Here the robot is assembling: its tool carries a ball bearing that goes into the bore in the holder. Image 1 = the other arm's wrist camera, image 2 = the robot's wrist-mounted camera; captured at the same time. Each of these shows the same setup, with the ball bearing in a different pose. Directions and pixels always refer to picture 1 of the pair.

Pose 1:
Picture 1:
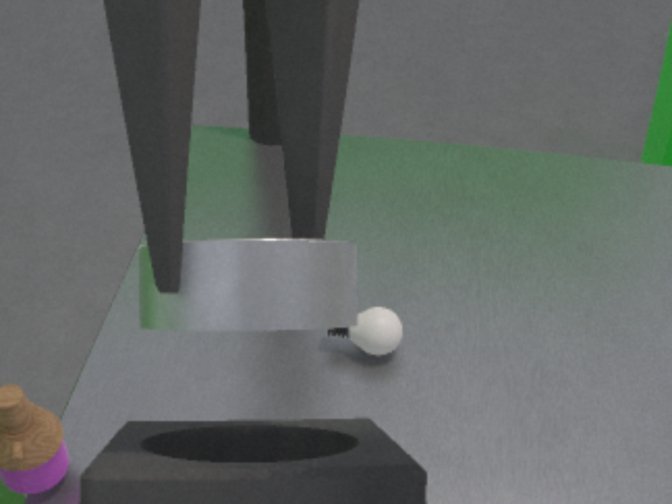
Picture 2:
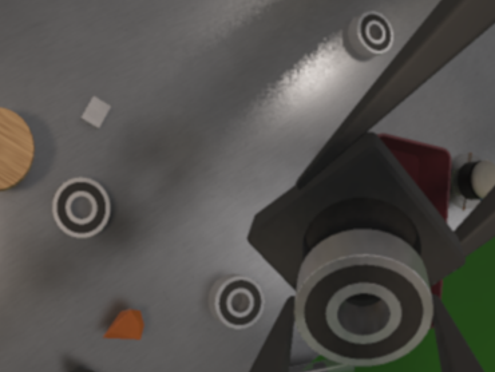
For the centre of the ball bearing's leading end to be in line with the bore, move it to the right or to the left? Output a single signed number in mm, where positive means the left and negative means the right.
0.0
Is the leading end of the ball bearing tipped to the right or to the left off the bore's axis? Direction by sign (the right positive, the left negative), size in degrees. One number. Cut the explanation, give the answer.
0.0
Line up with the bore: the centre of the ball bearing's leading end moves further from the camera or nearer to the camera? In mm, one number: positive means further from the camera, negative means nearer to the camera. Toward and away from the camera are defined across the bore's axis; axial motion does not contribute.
0.0
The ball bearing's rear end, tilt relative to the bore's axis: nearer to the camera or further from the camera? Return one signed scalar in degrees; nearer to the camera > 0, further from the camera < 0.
0.0
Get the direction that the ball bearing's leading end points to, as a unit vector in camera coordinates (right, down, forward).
[0.01, 1.00, 0.01]
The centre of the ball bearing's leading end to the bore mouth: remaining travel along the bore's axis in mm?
23.4 mm

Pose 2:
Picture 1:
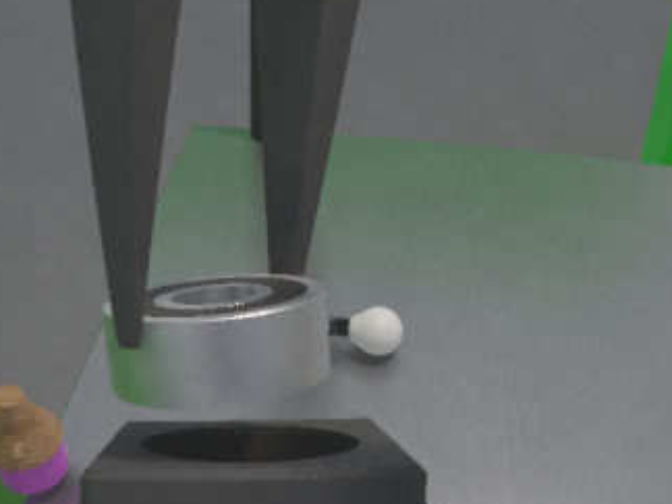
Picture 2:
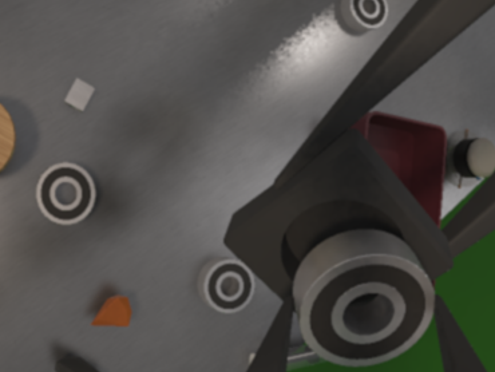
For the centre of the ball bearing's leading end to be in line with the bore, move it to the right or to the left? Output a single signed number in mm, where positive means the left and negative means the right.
-5.7
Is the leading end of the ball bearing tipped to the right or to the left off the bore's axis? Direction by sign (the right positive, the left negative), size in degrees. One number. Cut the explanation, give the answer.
+4.6
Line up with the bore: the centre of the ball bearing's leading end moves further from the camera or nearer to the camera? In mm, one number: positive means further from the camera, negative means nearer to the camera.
+1.9
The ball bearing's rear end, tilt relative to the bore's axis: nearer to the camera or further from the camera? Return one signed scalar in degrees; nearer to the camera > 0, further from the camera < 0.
+11.0
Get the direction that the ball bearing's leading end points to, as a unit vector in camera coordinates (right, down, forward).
[0.09, 0.98, 0.20]
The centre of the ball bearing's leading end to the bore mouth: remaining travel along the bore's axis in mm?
13.9 mm

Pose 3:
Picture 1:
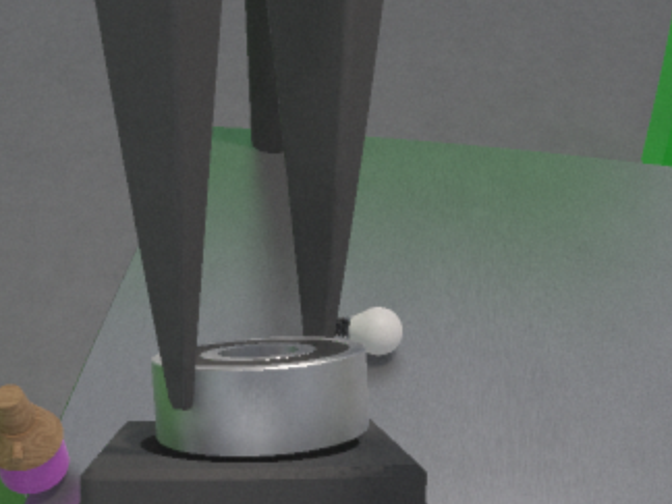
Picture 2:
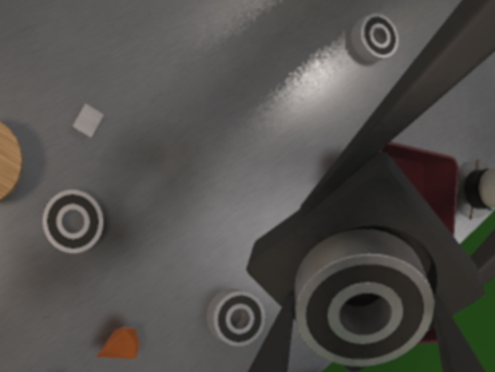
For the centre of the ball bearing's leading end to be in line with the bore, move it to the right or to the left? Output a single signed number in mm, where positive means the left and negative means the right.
+2.6
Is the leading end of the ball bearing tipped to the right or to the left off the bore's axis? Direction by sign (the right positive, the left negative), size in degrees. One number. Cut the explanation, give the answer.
+2.7
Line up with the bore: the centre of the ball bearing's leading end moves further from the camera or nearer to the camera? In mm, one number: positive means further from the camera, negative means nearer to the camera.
-3.2
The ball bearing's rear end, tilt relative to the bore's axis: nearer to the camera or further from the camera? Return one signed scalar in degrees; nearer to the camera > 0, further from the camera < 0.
+4.2
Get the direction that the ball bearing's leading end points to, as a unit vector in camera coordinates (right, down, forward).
[0.06, 1.00, 0.08]
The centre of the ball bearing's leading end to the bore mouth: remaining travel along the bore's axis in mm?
2.2 mm
